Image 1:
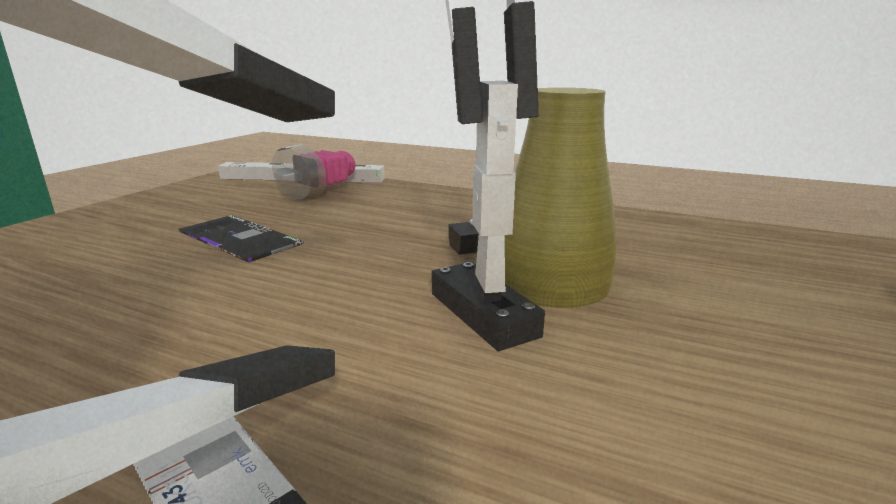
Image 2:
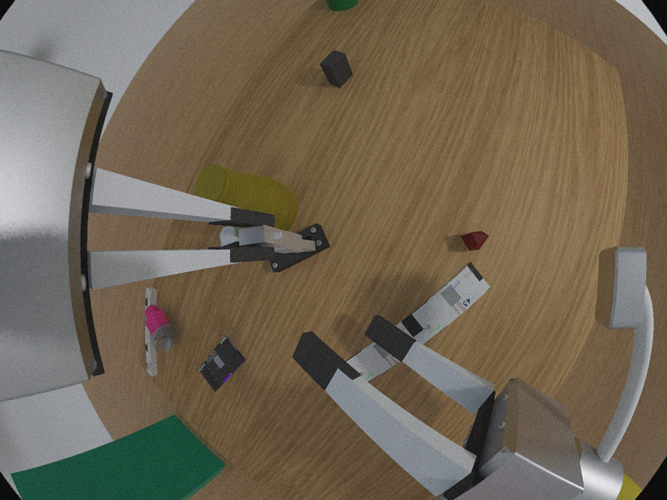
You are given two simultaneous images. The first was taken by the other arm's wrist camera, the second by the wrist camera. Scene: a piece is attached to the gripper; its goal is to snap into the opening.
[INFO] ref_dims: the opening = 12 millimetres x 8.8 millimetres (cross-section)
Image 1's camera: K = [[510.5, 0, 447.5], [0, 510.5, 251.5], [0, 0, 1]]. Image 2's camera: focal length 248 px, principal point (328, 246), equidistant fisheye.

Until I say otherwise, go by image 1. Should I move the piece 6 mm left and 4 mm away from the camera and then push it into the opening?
Not yet. That move goes the wrong way. Twist the piece 20 degrees counterclockwise, as seen from its rear end. Move the piece 6 mm right and 4 mm away from the camera. Then push it straight in.

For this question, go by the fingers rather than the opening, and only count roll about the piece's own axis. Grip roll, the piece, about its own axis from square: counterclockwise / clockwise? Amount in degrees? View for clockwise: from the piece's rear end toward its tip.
Counterclockwise, 6 degrees
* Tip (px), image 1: (489, 296)
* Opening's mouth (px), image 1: (501, 301)
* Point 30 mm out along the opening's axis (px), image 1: (503, 242)
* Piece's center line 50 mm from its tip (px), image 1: (493, 191)
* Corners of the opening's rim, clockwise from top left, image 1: (486, 298), (501, 294), (516, 305), (500, 309)
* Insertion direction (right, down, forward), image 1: [0.00, 0.93, 0.38]
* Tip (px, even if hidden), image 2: (307, 247)
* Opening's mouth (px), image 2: (306, 241)
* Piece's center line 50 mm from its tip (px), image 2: (283, 242)
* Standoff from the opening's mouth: 5 mm
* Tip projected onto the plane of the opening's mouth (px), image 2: (309, 248)
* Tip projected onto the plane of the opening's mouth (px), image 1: (488, 305)

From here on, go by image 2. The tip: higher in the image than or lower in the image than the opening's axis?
Lower

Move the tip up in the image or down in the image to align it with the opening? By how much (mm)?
Up, 5 mm

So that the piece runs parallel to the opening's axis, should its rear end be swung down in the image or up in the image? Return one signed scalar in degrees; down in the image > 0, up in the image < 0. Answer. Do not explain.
0
